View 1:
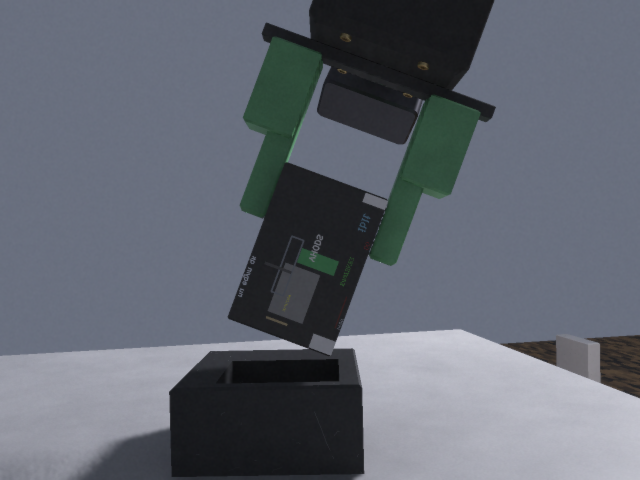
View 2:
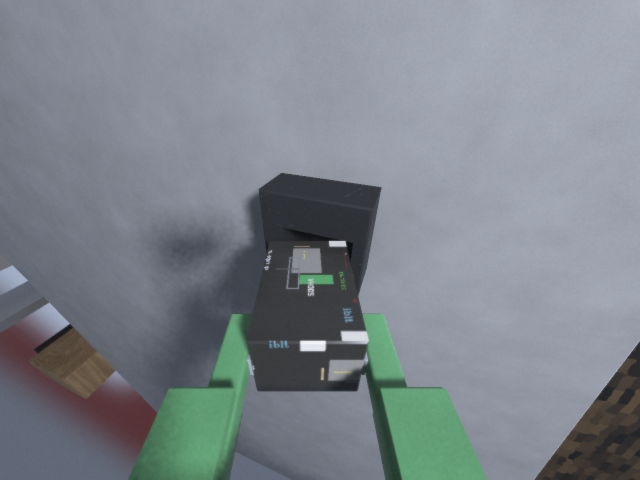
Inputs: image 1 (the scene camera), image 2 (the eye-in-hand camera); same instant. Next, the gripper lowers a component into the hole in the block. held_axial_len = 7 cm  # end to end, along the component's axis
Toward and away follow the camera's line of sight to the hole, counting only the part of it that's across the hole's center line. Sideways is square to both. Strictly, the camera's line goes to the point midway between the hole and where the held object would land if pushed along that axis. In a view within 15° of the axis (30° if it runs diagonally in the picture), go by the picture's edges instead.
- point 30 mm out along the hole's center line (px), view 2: (299, 286)
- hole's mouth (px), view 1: (281, 370)
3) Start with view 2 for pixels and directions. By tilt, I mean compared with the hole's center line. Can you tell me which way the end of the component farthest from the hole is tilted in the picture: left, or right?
Right
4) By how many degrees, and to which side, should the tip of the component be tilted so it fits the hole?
19° to the right
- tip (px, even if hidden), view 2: (307, 264)
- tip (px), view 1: (281, 331)
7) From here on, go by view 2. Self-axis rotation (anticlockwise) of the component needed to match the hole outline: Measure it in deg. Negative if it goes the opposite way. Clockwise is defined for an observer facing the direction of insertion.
0
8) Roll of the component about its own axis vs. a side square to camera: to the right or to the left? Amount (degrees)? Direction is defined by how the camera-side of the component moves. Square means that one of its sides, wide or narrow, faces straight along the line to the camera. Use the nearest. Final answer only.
0 deg
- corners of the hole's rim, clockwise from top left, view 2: (282, 227), (353, 242), (347, 288), (285, 271)
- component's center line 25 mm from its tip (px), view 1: (301, 279)
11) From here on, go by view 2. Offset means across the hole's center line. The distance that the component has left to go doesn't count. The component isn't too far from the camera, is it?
No, it isn't.
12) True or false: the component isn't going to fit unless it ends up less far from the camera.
False
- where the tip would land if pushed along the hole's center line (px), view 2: (315, 250)
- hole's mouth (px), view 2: (315, 258)
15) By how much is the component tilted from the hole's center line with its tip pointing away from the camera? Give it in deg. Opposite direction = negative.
11
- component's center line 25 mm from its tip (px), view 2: (307, 291)
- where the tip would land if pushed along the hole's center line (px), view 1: (282, 366)
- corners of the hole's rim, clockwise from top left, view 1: (232, 361), (338, 359), (339, 381), (215, 383)
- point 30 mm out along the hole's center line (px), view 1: (279, 301)
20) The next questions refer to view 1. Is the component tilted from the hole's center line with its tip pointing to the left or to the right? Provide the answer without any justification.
left
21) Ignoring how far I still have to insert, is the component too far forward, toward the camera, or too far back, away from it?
It's too far back.
